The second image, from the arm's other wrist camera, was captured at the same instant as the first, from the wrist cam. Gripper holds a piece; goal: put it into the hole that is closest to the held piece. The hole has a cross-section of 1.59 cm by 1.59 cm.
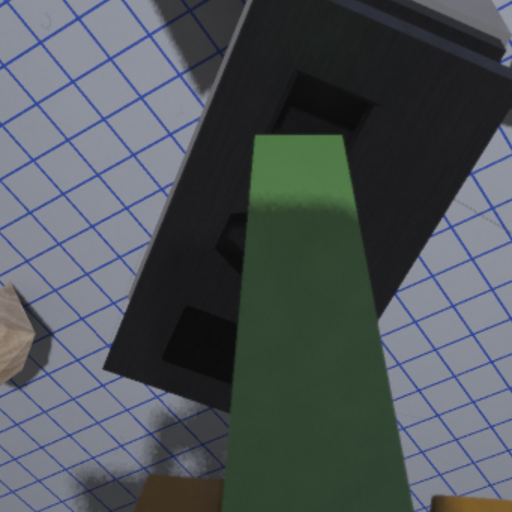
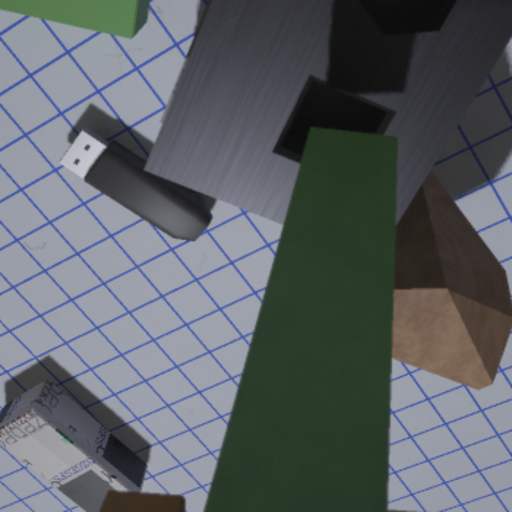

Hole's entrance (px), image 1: (319, 126)
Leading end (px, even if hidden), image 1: (297, 172)
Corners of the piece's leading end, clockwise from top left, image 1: (258, 136), (338, 136), (335, 205), (258, 206)
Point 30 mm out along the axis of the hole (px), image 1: (306, 221)
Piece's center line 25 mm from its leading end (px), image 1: (301, 263)
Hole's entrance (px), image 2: (333, 132)
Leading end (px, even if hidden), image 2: (350, 167)
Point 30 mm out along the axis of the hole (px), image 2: (336, 222)
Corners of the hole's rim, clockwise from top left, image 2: (312, 82), (388, 114), (351, 179), (279, 149)
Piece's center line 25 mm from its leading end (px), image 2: (336, 266)
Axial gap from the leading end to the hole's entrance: 15 mm
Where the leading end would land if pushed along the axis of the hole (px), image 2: (347, 128)
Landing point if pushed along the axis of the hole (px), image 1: (305, 129)
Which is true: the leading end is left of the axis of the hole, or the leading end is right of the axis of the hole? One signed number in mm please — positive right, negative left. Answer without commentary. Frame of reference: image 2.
3
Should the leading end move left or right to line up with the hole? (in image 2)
Left
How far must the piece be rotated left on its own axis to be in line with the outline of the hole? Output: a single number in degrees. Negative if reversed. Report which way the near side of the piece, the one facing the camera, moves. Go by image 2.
-22
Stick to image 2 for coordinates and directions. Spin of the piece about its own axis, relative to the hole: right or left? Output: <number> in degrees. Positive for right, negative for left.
-22
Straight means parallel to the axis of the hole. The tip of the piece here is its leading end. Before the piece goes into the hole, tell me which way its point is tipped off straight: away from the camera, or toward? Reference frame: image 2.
Toward
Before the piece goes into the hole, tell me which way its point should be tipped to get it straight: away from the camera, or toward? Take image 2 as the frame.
Away
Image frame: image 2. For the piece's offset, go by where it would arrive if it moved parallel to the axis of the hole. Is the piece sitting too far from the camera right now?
No
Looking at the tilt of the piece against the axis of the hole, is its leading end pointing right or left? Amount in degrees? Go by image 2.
7° right
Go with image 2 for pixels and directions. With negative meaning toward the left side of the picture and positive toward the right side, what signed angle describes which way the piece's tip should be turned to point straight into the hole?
-7°
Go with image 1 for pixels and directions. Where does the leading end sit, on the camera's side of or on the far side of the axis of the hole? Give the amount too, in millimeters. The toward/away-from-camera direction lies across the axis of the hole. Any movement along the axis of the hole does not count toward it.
1 mm to the far side
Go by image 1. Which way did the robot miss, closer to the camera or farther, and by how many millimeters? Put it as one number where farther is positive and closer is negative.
+1 mm
